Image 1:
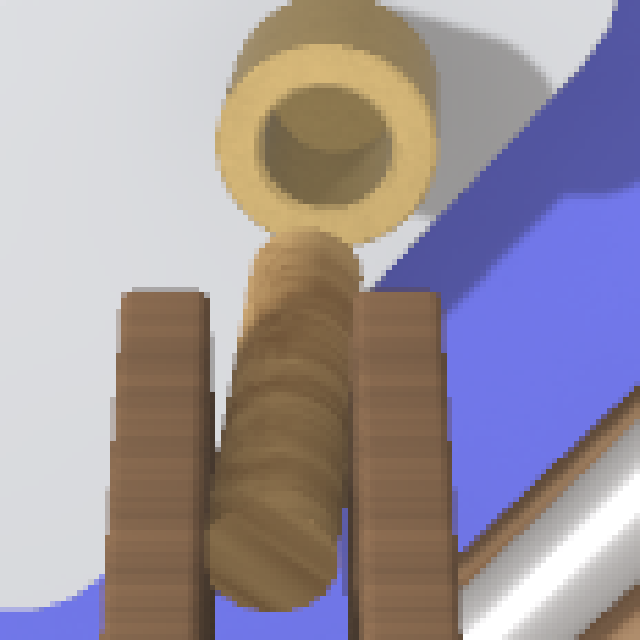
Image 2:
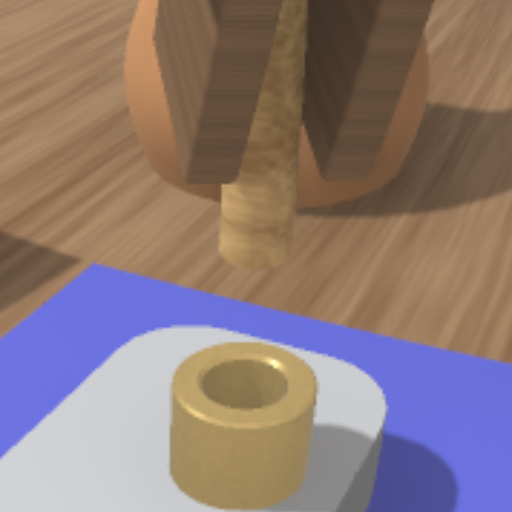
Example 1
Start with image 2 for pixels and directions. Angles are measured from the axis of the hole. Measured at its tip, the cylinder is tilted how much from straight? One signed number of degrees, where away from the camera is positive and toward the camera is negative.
+4°
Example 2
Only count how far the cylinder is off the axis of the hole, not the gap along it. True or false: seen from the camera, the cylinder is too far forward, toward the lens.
True
